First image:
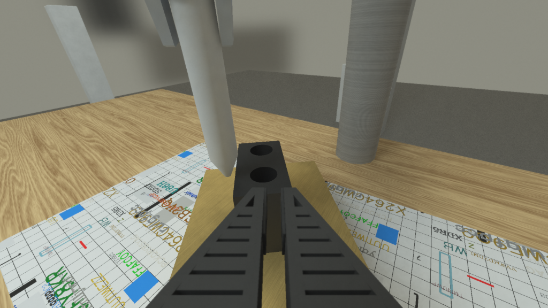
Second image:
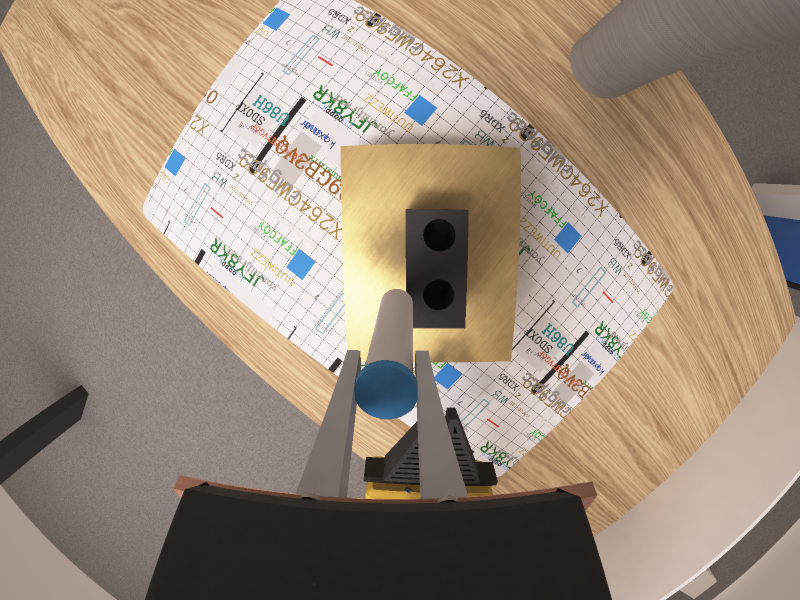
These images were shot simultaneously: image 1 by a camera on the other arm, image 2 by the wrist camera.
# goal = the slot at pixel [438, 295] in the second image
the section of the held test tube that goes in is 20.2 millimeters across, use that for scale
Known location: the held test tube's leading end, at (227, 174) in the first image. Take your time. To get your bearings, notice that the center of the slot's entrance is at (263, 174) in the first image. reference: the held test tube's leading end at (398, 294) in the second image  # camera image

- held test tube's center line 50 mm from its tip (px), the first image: (215, 114)
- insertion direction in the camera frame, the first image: [0.04, 0.87, 0.49]
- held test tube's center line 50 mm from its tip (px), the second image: (394, 325)
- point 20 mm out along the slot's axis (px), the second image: (441, 302)
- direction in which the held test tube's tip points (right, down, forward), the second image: [0.04, -0.34, 0.94]
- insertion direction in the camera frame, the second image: [0.03, -0.25, 0.97]
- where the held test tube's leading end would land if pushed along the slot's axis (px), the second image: (398, 294)
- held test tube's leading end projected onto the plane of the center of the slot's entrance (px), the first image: (228, 176)
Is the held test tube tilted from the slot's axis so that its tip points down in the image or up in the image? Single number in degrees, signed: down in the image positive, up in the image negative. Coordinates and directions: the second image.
-5
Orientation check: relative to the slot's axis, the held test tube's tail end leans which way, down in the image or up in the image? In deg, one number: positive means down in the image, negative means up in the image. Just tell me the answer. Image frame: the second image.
5
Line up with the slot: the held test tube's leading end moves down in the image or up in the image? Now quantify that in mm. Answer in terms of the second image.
down, 0.5 mm
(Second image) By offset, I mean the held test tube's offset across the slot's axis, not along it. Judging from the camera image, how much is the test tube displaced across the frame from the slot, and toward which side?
27.2 mm toward the left
